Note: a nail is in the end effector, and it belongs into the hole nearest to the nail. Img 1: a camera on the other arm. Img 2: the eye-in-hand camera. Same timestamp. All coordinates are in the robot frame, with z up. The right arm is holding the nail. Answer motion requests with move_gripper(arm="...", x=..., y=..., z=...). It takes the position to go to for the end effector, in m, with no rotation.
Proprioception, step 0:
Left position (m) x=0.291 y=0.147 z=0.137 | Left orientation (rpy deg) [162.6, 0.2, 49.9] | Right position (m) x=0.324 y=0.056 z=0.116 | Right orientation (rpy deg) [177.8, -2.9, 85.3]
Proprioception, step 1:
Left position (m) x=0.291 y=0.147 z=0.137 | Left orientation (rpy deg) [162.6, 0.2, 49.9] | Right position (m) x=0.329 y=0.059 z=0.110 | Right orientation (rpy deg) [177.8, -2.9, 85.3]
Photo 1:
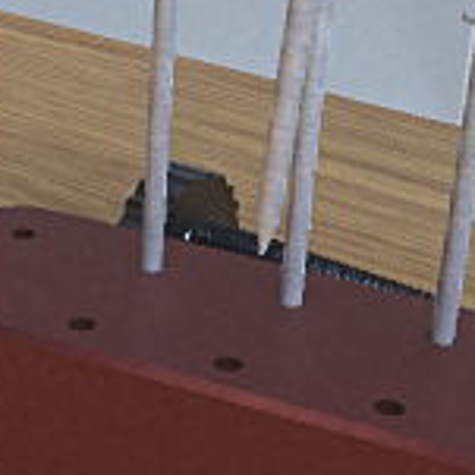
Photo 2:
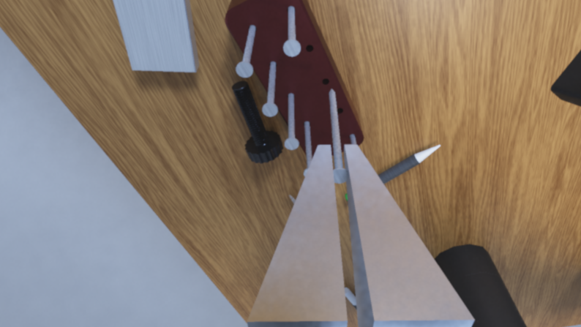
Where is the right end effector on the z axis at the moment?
0.110
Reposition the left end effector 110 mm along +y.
move_gripper(arm="left", x=0.291, y=0.257, z=0.137)
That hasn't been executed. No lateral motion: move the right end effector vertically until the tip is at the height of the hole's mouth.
move_gripper(arm="right", x=0.329, y=0.059, z=0.089)
